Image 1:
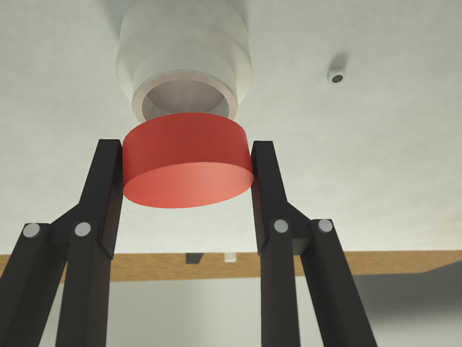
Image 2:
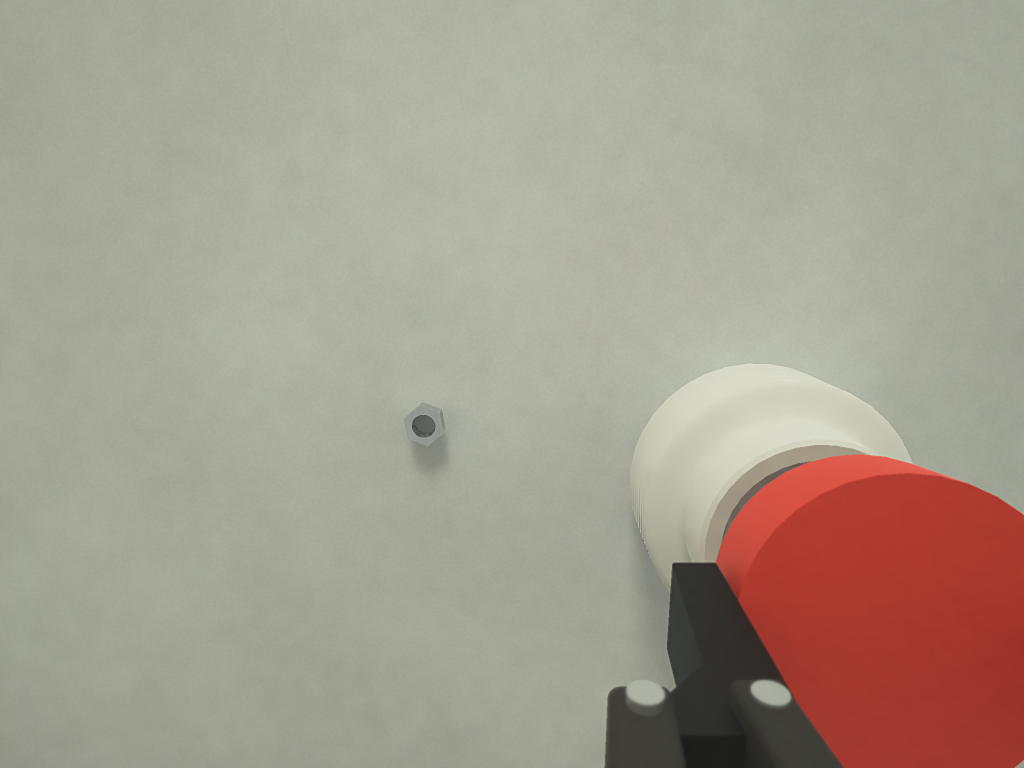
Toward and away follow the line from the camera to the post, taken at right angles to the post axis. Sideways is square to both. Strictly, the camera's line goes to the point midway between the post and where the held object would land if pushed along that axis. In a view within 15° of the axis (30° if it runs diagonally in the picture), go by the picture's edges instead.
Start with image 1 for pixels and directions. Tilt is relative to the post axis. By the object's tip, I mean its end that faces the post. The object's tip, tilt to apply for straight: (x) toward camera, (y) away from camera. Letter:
y

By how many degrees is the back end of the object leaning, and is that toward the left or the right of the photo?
5°, toward the right.

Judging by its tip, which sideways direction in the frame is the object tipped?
Left

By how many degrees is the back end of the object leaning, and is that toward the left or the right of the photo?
5°, toward the right.
